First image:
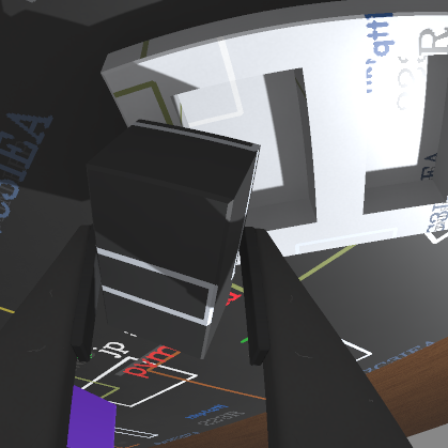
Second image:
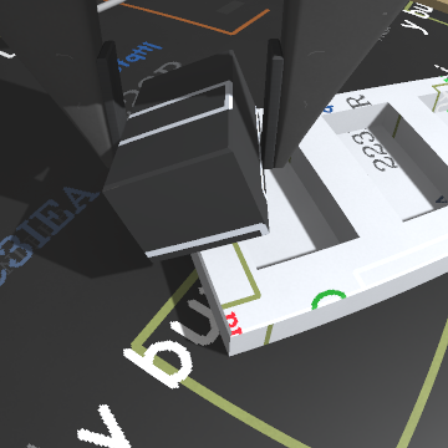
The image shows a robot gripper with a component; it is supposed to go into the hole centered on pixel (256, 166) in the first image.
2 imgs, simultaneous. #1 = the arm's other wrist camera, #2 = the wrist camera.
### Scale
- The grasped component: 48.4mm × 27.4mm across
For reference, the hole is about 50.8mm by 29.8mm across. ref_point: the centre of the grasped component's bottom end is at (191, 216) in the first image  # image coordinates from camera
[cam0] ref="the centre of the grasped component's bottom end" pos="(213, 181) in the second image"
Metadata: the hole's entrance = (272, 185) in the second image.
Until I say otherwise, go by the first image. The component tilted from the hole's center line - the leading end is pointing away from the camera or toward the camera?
Away
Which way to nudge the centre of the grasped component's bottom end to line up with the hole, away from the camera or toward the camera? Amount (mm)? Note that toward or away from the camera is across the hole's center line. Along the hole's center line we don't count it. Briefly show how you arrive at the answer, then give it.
The first image: leading end at (191, 216), hole at (256, 166)
The second image: leading end at (213, 181), hole at (272, 185)
Let g be the gap along the axis, d the offset away from the first image's camera, and s the offset to the right in the first image
s ≈ -18.2 mm
In the first image it looks 8.6 mm out along the axis: 0.63 g + 0.77 d + 0.11 s = 8.6
In the second image it looks -1.0 mm out along the axis: 0.7 g - 0.67 d + 0.26 s = -1.0
Solving: g = 10.4 mm, d = 5.3 mm
Answer: Toward, 5.3 mm
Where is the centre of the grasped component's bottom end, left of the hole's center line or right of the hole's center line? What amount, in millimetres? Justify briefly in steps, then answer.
Leading end at (191, 216), hole at (256, 166)
Gap along the axis ≈ 10.5 mm
Pushed straight in, it lands at (190, 189)
Its miss has a component of 69.2 px left
Scale that way ≈ 3.81 px/mm
Offset = 69.2 / 3.81 = 18.2 mm
Answer: Left, 18.2 mm
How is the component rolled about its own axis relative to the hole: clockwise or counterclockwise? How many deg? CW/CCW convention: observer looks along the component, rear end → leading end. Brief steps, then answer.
Across its leading end, its midline runs from (143, 204) to (241, 231)
Matched to the hole, that would run from (146, 217) to (241, 217)
So it's rolled about 19° clockwise
Answer: Clockwise, 19 degrees
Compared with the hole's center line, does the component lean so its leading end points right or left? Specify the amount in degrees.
Right, 20 degrees
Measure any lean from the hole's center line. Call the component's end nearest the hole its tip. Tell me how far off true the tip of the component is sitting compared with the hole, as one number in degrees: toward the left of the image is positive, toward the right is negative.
-20°
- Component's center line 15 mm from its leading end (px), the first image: (168, 254)
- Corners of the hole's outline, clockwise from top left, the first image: (170, 96), (302, 67), (316, 222), (222, 239)
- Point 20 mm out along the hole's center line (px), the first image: (269, 222)
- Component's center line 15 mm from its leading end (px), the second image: (190, 135)
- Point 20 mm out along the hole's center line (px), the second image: (278, 131)
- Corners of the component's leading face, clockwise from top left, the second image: (176, 145), (257, 119), (267, 234), (156, 261)
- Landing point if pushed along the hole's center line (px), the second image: (213, 208)
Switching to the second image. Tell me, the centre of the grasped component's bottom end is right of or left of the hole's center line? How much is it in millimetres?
Left, 15.9 mm
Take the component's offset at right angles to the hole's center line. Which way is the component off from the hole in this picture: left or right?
left
